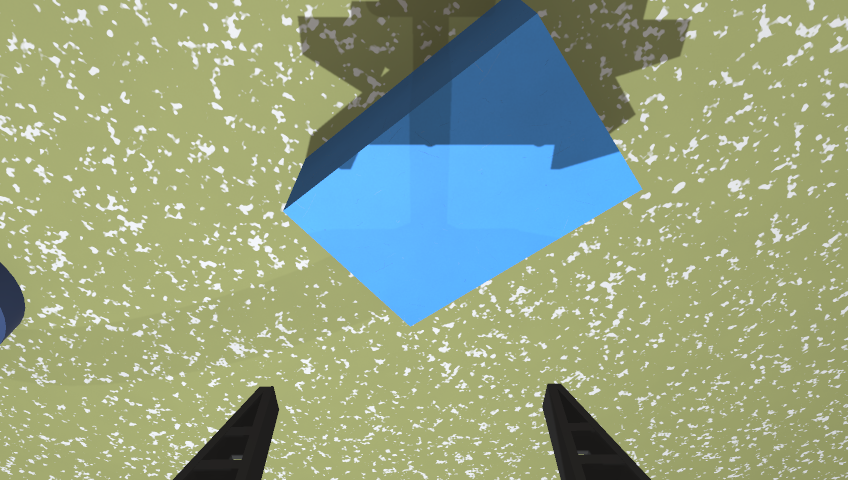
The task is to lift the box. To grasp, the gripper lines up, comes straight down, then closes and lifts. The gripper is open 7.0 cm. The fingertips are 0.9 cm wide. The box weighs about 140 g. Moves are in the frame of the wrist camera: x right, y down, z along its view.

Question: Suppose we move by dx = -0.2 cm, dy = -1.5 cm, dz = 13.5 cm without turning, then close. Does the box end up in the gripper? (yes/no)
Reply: no

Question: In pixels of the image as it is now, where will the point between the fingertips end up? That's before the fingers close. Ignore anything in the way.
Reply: (414, 287)
